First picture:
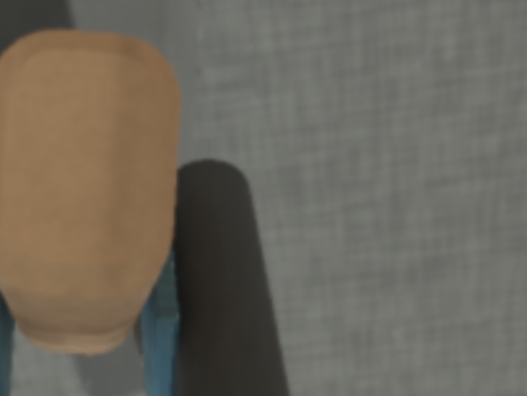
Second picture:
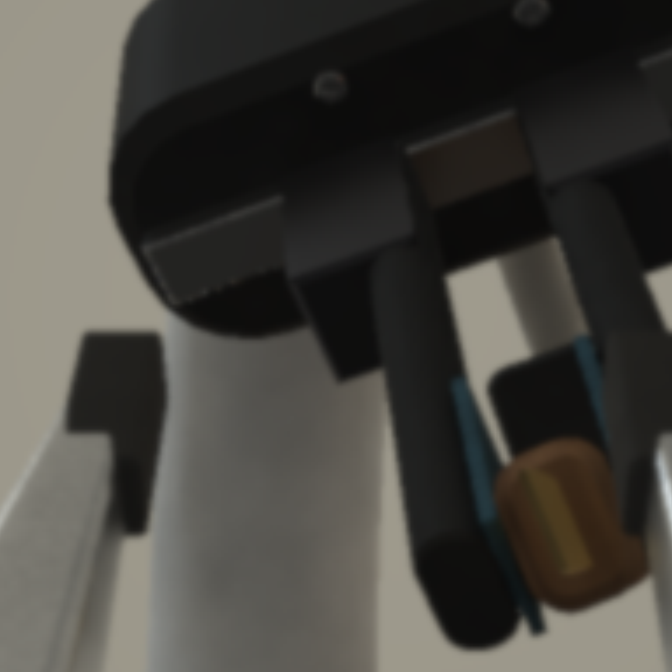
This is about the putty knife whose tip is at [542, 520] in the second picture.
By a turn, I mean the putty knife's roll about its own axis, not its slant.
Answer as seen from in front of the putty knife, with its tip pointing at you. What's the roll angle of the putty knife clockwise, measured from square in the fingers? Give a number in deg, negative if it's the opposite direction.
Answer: -4
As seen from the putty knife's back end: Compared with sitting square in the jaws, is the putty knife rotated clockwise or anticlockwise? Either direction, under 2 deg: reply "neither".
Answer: clockwise
